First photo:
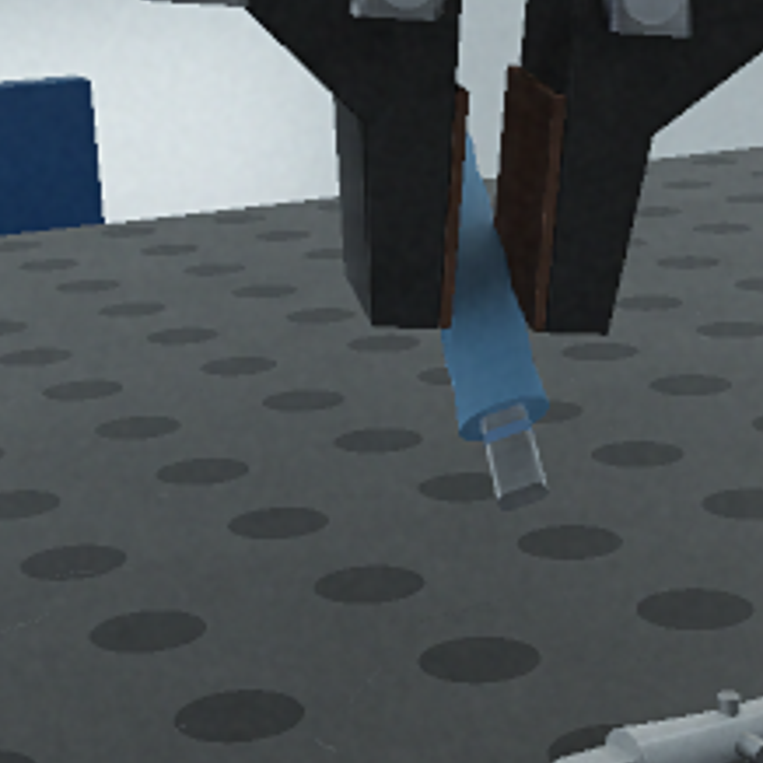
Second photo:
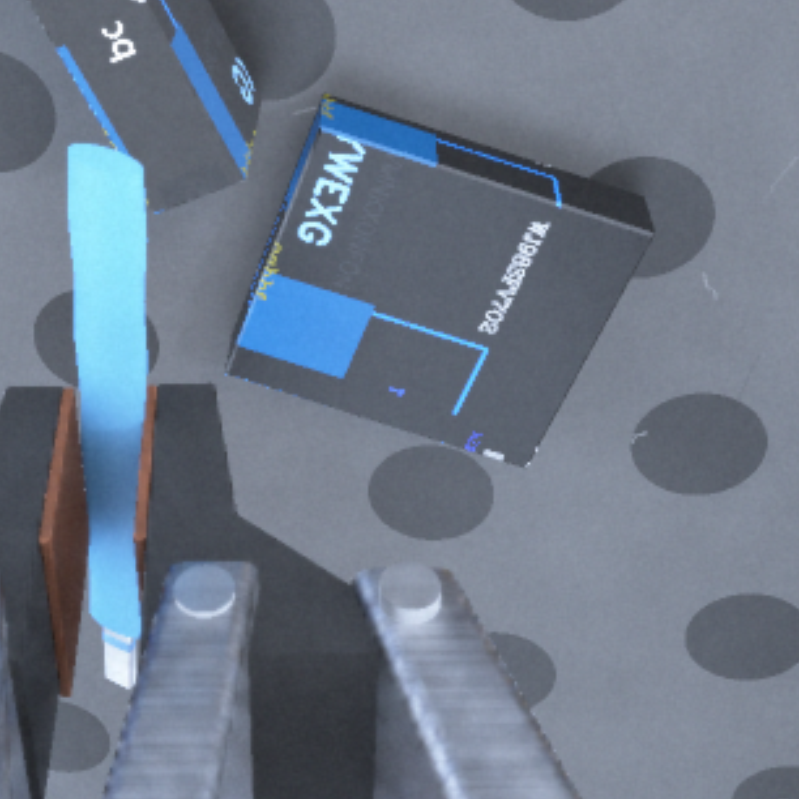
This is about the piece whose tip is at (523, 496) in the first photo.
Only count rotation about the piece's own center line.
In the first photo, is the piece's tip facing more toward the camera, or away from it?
Toward
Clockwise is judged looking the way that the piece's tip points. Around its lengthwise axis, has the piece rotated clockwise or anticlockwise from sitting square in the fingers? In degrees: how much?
Clockwise, 26°
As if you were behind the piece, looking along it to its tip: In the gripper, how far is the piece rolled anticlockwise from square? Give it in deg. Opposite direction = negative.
-26
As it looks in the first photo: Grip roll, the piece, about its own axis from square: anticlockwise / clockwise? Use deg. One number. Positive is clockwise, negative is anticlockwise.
-26
